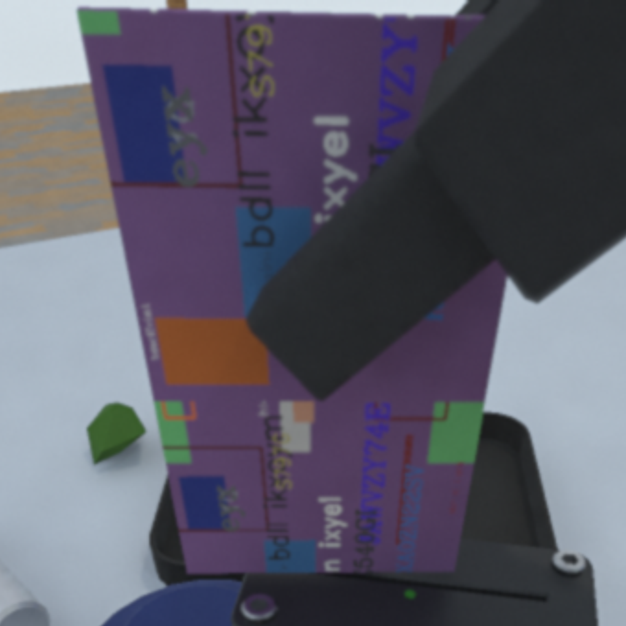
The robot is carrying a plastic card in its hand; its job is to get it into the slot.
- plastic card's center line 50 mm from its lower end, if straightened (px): (320, 327)
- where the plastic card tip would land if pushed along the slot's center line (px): (321, 575)
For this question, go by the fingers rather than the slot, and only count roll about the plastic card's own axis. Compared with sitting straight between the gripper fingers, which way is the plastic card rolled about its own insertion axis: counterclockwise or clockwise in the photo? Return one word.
counterclockwise
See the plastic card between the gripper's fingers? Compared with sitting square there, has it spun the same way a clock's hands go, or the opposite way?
It has spun the opposite way to a clock's hands, by 11°.
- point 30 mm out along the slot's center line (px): (427, 454)
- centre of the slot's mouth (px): (411, 581)
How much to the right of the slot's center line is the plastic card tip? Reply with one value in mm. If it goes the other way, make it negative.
-18
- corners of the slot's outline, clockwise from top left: (285, 563), (542, 594), (542, 599), (283, 568)
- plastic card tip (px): (321, 571)
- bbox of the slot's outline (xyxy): [283, 563, 542, 599]
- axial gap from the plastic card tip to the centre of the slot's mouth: 1 mm
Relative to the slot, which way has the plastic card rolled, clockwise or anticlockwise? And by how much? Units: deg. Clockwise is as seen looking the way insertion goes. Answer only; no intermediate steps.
anticlockwise, 11°
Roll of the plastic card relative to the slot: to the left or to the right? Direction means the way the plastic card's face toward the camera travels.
right
